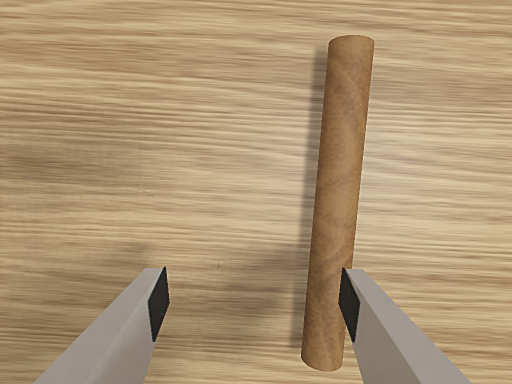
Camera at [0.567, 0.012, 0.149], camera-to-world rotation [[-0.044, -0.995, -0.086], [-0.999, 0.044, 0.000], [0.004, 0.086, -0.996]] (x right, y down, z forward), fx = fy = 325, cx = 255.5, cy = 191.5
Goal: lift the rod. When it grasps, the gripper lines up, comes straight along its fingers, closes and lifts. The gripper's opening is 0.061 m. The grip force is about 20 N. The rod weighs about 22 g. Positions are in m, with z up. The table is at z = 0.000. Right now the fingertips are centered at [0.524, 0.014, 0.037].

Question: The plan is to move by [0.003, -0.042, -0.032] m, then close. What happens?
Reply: It's held firmly, and lifts cleanly.

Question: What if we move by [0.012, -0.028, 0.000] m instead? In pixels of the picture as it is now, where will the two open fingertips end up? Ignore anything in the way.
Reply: [244, 248] and [417, 248]
